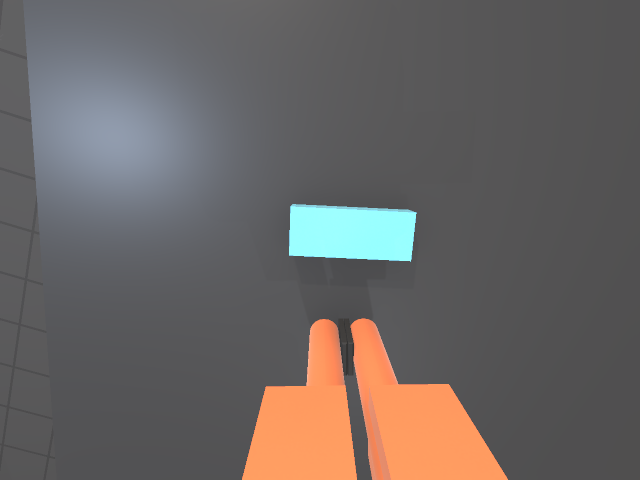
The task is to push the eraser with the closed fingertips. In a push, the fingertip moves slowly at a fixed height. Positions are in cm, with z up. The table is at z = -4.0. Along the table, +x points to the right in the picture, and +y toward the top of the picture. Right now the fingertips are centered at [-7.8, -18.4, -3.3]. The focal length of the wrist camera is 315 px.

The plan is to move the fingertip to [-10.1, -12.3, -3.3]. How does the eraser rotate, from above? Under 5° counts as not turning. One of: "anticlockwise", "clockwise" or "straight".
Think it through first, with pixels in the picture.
The push goes from [343, 332] to [292, 200].
In the picture, it goes mostly up.
The center of mass is at [350, 232].
The push's line passes left of the center of mass.
Pushing up, left of the center of mass, turns it clockwise.
Answer: clockwise
